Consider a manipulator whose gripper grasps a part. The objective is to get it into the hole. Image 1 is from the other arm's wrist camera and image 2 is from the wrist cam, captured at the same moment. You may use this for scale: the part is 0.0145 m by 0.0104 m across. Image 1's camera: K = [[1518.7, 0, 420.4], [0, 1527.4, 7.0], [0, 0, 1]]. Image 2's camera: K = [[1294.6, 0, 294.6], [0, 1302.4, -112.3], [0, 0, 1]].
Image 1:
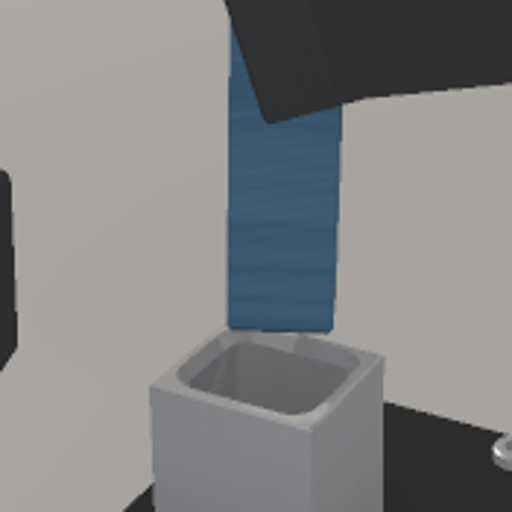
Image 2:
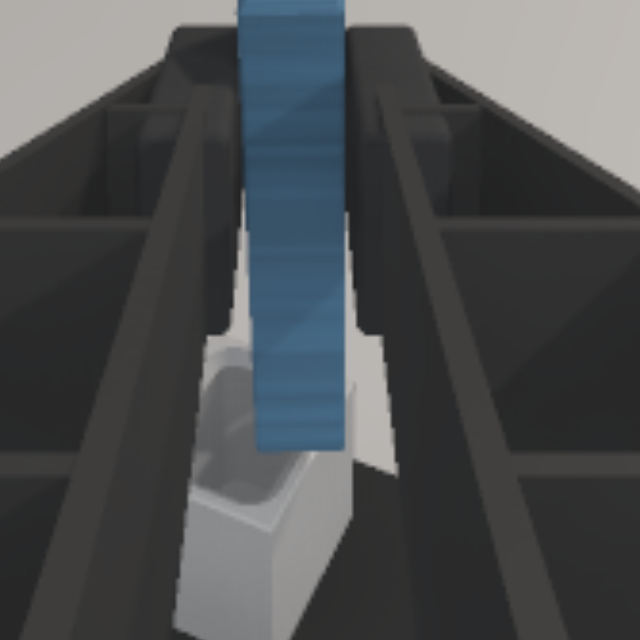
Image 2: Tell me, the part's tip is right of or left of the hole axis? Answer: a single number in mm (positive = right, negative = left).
7
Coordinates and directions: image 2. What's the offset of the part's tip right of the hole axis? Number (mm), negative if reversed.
7
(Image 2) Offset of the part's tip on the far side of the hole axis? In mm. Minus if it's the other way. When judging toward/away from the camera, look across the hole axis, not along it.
-1
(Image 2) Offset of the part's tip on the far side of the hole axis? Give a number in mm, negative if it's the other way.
-1
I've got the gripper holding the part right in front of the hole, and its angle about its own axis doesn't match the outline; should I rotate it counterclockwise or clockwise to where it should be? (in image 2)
Rotate it 25.4° clockwise.
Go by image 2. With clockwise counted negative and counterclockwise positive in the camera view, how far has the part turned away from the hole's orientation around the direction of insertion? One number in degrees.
+25.4°
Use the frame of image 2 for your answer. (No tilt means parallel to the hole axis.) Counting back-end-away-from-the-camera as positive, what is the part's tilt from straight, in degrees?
-2.0 degrees
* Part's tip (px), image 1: (282, 316)
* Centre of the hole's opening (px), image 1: (268, 368)
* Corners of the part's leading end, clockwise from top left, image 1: (238, 298), (330, 302), (327, 335), (231, 331)
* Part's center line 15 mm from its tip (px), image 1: (284, 218)
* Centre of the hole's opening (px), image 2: (241, 421)
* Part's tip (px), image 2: (300, 406)
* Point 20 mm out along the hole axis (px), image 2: (238, 296)
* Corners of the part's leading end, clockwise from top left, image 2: (264, 365), (335, 364), (338, 451), (262, 452)
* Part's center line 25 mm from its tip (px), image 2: (296, 251)
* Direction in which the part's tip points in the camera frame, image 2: [0.02, 0.89, 0.46]
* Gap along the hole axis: 4 mm
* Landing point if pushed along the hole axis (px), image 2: (300, 429)
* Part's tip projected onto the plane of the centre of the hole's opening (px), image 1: (282, 340)
